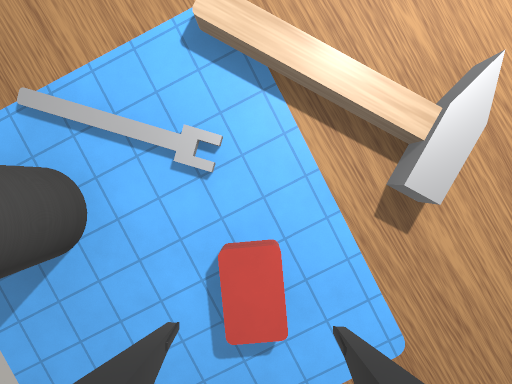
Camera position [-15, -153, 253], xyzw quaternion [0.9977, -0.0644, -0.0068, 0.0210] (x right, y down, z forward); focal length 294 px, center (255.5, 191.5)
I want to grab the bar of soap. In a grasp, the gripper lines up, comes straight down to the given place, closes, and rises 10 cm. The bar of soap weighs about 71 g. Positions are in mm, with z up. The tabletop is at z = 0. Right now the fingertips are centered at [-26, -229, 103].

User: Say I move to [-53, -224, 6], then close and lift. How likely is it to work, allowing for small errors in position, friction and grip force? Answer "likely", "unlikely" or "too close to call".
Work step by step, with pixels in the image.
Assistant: Open fingertips: [178, 267] and [272, 269]
Their height above the table: 6 mm
Way in: a finger hits the bar of soap at [273, 278].
Answer: unlikely

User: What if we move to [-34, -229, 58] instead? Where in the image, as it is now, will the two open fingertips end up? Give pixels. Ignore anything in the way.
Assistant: [185, 293] and [304, 296]

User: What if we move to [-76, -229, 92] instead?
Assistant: [96, 325] and [238, 329]

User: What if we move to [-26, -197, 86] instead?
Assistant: [179, 255] and [318, 258]
